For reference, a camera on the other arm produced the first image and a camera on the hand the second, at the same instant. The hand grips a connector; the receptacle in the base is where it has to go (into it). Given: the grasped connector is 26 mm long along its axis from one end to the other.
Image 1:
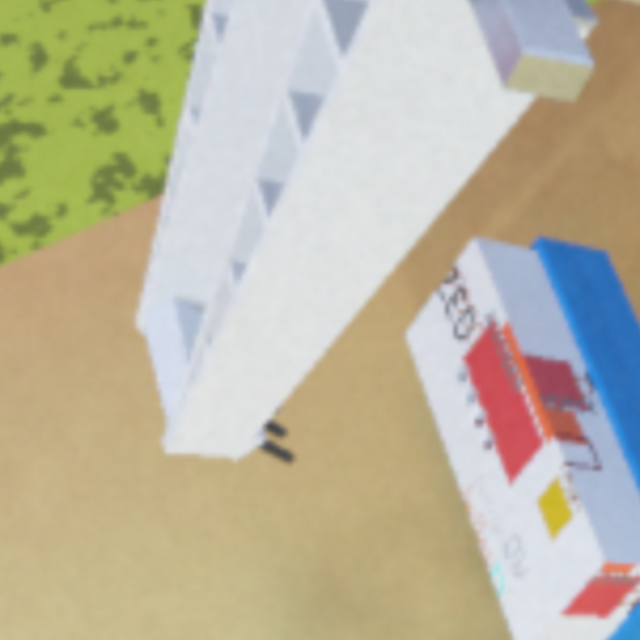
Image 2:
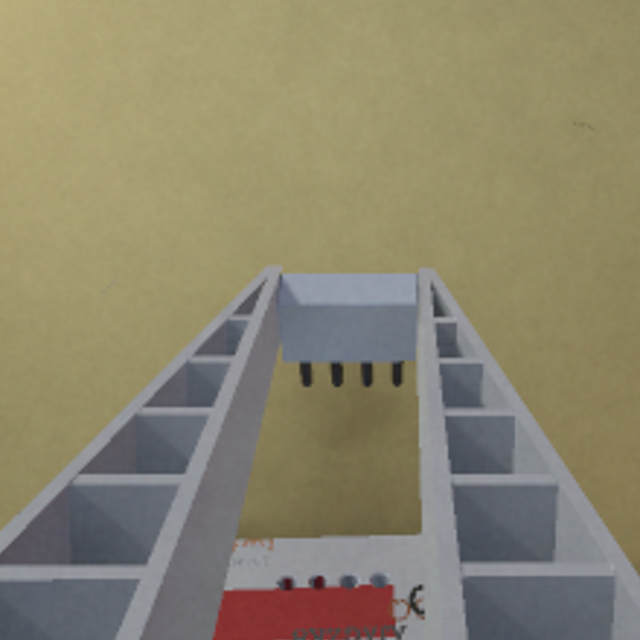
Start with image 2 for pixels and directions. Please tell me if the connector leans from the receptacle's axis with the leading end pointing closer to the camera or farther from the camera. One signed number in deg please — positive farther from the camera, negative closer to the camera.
25
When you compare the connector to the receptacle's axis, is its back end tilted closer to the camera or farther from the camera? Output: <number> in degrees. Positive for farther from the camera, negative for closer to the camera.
-25
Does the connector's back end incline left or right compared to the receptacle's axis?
Left
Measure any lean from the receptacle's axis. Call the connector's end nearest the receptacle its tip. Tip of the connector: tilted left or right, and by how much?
Right by 2°
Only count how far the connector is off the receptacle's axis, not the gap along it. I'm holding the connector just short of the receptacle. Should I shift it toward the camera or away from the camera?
I should shift it toward the camera.
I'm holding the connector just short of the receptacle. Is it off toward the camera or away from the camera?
It's off away from the camera.
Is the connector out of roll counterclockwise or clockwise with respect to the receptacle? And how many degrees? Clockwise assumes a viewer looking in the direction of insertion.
2° clockwise
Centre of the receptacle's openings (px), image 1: (474, 406)
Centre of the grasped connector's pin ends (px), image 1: (279, 421)
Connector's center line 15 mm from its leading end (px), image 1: (218, 386)
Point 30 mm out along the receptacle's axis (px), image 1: (315, 383)
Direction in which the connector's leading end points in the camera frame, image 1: [0.43, 0.36, 0.83]
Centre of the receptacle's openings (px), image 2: (334, 581)
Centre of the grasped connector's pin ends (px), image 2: (352, 381)
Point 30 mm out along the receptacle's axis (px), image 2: (334, 425)
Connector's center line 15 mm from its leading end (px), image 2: (350, 329)
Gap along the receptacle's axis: 29.8 mm
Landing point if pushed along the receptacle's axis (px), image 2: (351, 528)
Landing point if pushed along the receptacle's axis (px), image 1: (435, 441)
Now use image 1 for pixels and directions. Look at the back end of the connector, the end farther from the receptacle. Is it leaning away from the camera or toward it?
Toward it
